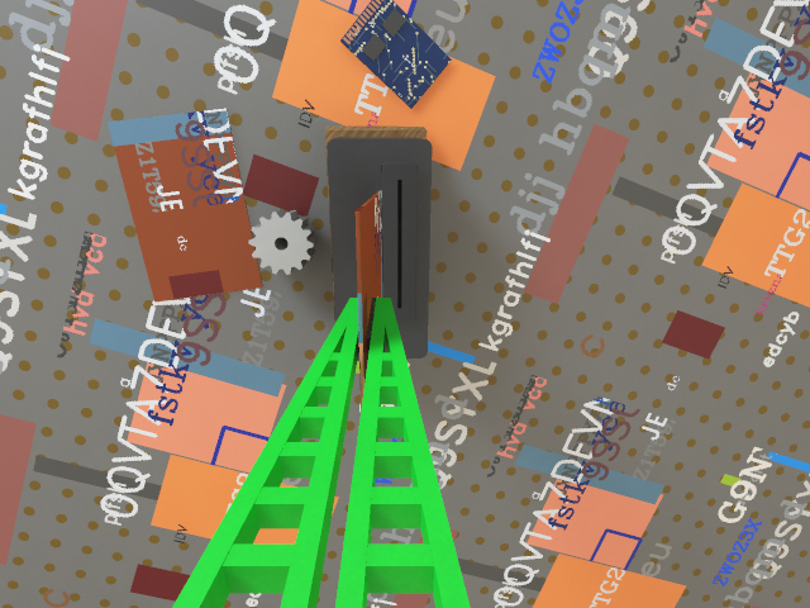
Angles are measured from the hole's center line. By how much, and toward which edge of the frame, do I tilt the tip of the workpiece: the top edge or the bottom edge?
4.5° toward the top edge
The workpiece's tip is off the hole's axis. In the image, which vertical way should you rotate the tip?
Up
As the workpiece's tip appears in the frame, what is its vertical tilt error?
Tip tilted down
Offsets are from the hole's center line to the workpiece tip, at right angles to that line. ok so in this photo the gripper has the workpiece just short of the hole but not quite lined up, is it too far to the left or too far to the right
too far to the left
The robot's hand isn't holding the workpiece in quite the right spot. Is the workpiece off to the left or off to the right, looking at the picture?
It's off to the left.
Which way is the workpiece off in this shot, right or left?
It's off to the left.
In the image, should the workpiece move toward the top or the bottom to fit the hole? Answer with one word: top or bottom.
top
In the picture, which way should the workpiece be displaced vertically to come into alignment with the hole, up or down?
Up
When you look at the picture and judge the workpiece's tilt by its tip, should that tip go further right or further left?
The tip should go further left.
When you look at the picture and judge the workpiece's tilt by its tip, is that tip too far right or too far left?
The tip is too far right.
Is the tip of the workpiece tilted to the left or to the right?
The tip is tilted to the right.
